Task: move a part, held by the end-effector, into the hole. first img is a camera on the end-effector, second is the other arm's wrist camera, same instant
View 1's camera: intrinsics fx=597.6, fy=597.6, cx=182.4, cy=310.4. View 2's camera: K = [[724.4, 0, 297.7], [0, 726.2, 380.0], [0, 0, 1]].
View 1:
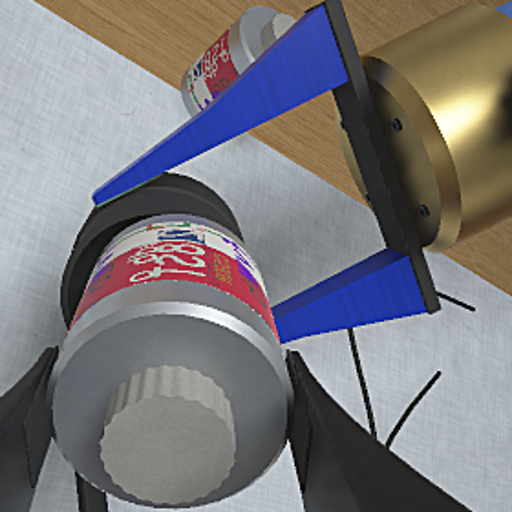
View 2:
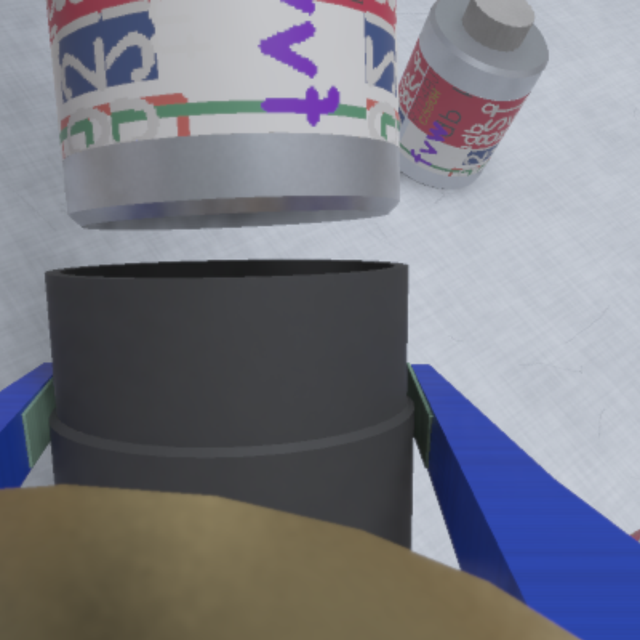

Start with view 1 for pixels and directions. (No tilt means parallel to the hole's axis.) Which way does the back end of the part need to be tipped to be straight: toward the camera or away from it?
The back end needs to be tipped toward the camera.
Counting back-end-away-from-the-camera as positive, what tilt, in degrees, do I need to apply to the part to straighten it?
-2.5 degrees
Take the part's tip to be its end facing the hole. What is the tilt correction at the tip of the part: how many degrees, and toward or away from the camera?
2.5° away from the camera
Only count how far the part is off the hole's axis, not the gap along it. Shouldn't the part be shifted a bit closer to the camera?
No
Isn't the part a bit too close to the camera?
Yes
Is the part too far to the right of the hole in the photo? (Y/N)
Y
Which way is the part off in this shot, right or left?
It's off to the right.
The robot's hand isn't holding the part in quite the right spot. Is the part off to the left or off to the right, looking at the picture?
It's off to the right.
